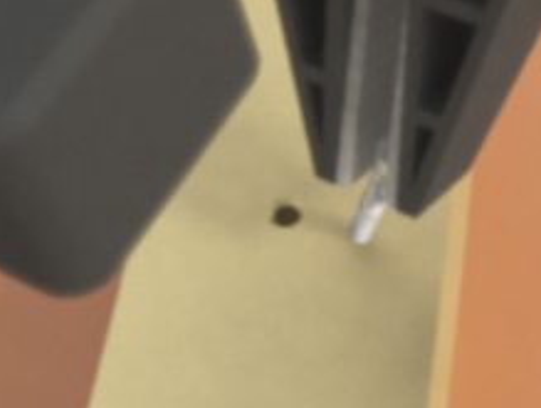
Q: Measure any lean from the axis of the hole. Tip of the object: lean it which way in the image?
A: Right
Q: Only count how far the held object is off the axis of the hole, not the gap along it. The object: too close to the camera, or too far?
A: Too close
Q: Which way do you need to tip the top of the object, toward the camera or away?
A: away
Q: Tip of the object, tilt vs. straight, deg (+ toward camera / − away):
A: -11.7°
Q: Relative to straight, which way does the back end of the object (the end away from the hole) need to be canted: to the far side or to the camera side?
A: Far side
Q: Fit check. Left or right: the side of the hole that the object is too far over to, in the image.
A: Right
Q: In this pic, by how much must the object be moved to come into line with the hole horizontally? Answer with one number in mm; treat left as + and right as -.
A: +8.8 mm
